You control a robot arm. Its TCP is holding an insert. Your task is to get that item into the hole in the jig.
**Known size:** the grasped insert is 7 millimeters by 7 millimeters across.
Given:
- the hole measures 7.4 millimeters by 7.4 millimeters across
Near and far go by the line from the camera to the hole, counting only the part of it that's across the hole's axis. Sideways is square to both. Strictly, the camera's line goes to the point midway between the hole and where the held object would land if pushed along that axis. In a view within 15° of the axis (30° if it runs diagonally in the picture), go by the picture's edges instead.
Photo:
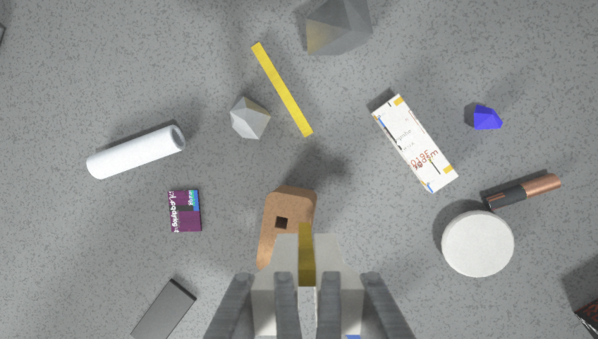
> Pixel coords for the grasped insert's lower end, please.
(304, 228)
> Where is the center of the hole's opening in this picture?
(281, 222)
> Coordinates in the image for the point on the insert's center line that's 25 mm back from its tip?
(305, 240)
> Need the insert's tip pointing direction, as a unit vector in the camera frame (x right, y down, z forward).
[-0.01, -0.10, 0.99]
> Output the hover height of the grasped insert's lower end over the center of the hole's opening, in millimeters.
4
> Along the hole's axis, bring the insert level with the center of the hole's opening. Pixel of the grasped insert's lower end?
(305, 226)
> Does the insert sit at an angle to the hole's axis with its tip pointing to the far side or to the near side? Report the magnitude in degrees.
4° to the far side
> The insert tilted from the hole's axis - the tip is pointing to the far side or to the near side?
far side
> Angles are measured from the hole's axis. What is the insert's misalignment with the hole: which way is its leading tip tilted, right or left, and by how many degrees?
Left, 6 degrees
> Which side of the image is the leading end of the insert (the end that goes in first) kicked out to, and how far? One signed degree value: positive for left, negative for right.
6°
